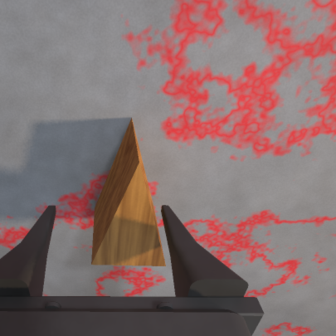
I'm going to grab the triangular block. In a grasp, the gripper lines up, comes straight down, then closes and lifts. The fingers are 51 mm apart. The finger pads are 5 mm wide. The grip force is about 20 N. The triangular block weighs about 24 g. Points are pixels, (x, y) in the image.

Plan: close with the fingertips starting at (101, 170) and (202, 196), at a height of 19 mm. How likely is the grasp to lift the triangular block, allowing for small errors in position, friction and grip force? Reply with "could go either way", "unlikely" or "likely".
likely
